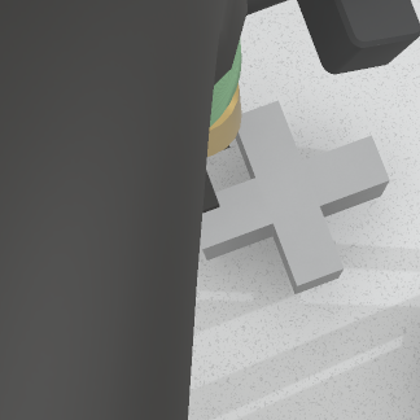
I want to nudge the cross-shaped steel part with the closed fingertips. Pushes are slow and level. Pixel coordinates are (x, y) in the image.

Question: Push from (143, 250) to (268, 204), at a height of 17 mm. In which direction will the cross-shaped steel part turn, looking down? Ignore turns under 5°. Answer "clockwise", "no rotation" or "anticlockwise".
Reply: no rotation
